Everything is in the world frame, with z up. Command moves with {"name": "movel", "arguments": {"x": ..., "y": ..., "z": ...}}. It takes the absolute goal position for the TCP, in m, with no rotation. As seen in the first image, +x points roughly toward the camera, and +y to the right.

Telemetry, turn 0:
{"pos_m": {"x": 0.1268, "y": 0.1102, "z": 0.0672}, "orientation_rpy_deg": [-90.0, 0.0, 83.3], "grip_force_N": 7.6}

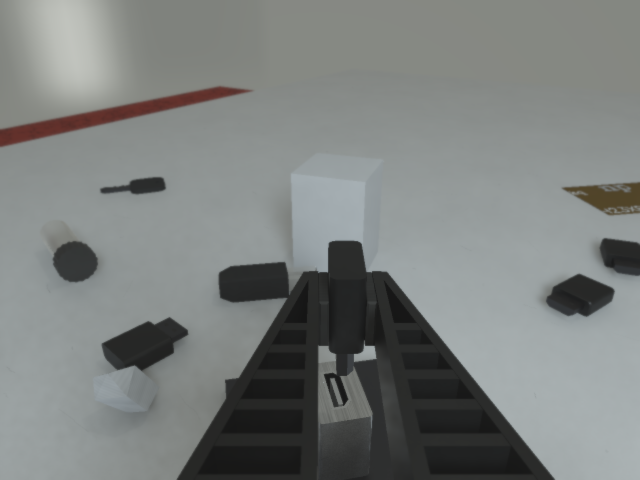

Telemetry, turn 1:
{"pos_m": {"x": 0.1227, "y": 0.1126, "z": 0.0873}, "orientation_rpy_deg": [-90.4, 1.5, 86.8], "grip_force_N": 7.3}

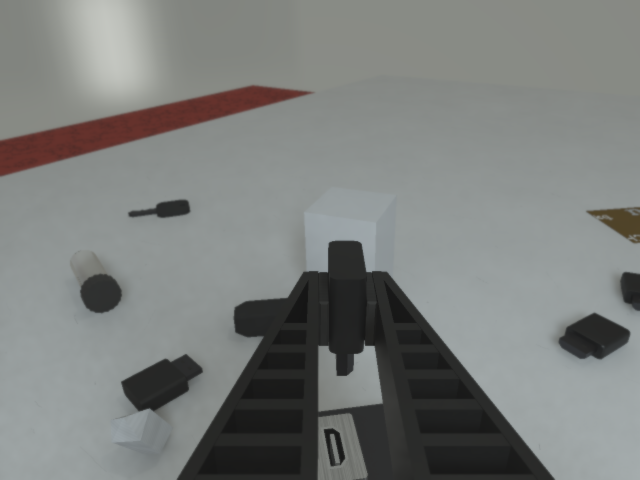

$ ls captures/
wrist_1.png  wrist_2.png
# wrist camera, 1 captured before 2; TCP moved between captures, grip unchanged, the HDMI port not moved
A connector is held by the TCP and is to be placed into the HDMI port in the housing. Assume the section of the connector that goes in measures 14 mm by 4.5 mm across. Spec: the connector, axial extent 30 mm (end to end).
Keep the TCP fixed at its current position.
{"name": "movel", "arguments": {"x": 0.1227, "y": 0.1126, "z": 0.0873}}

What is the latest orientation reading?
[-90.4, 1.5, 86.8]

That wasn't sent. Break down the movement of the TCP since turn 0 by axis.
{"x": -0.0041, "y": 0.0024, "z": 0.0201}
